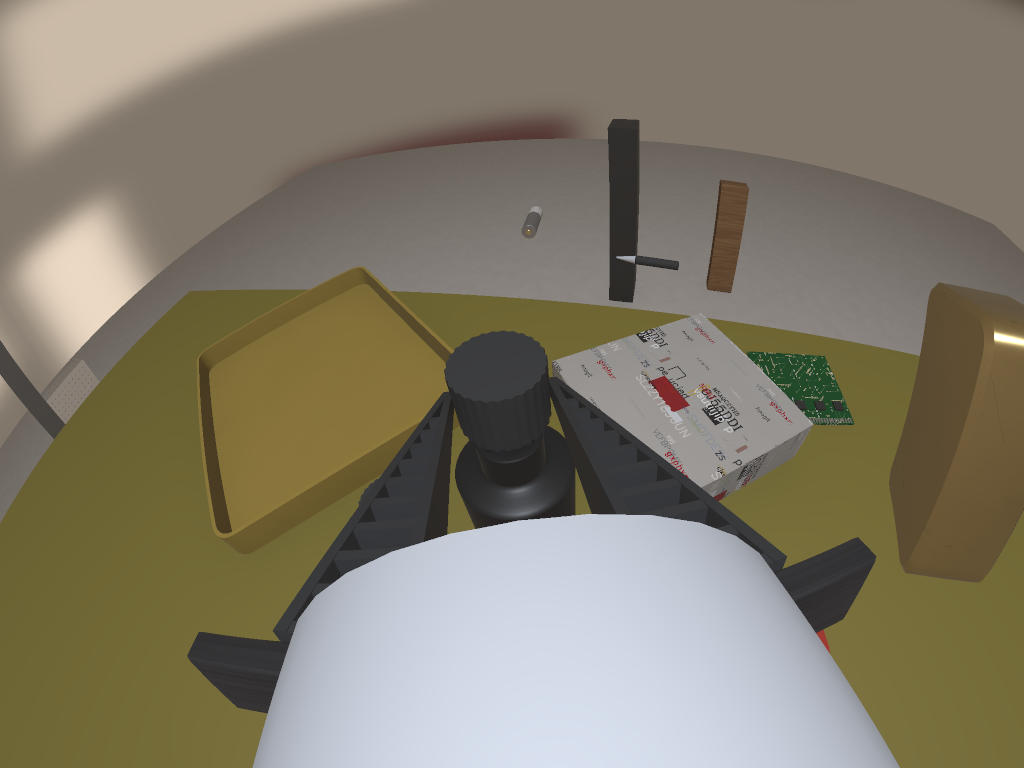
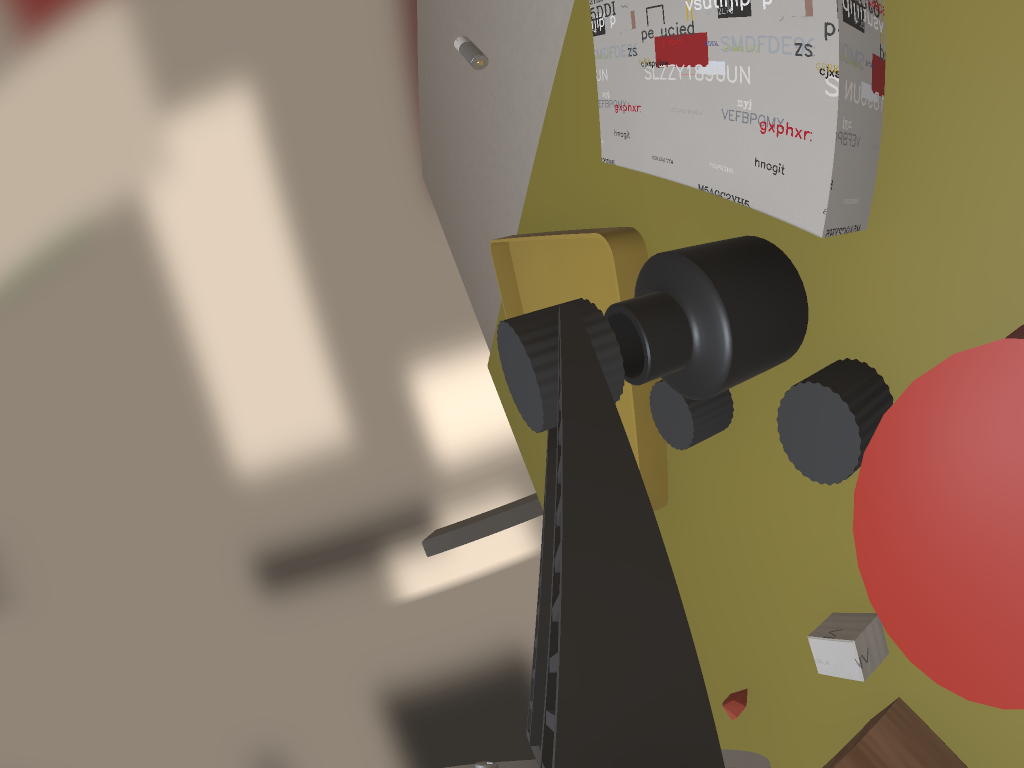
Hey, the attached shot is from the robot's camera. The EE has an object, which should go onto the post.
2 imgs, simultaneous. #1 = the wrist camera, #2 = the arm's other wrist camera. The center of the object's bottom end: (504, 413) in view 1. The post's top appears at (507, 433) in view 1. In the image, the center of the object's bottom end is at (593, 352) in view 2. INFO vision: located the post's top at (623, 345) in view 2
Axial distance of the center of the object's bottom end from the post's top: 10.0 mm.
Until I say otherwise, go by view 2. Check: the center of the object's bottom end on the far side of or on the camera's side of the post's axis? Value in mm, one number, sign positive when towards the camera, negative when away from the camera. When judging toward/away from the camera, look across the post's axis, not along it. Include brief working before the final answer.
View 2: leading end at (593, 352), post at (623, 345)
View 1: leading end at (504, 413), post at (507, 433)
Let g be the gap along the axis, d the offset away from view 2's camera, and s the offset downward in view 2
s ≈ -0.9 mm
In view 2 it looks 8.9 mm out along the axis: 0.88 g + 0.48 d = 8.9
In view 1 it looks 0.4 mm across the axis (right is positive): -0.75 d - 0.66 s = 0.4
Solving: g = 10.0 mm, d = 0.3 mm
=> -0.3

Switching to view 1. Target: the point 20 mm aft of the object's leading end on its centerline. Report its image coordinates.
(496, 371)

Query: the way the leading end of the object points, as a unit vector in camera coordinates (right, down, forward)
[0.11, 0.70, 0.71]

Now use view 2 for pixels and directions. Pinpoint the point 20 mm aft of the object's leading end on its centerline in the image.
(530, 373)

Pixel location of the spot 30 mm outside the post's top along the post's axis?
(531, 376)

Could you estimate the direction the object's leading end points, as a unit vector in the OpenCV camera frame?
[0.92, -0.31, 0.23]

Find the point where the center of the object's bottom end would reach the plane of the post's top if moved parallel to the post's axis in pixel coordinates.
(622, 342)

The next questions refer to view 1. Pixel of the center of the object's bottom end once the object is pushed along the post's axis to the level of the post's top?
(508, 431)
